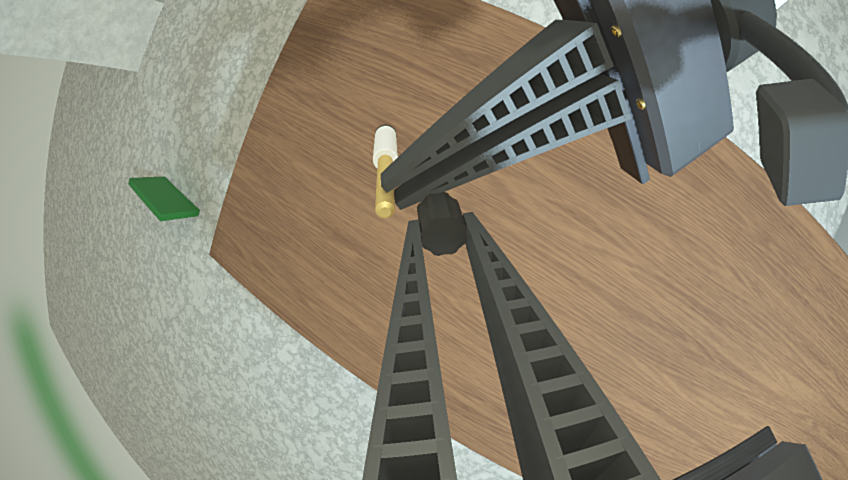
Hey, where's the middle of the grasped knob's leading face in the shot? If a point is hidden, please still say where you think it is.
[438, 210]

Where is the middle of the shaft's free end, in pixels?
[385, 212]

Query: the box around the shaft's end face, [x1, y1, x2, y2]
[379, 207, 390, 217]

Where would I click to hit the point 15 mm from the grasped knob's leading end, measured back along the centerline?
[442, 231]

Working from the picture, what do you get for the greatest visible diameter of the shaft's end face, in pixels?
12 px

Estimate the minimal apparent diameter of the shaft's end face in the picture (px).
10 px

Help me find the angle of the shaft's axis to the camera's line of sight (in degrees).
31.2°

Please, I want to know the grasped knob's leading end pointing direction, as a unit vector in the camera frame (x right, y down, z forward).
[-0.10, -0.57, 0.82]

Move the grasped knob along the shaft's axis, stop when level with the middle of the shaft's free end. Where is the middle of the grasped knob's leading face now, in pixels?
[437, 210]

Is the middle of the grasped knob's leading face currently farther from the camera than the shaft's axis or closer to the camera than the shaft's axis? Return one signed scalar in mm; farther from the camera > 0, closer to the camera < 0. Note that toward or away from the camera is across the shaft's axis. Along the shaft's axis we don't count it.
2.0

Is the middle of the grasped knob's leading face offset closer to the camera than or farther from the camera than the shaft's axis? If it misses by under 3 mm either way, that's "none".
none

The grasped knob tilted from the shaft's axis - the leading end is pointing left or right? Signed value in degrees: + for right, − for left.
0.0

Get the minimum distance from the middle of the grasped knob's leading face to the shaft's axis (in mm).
21.8 mm
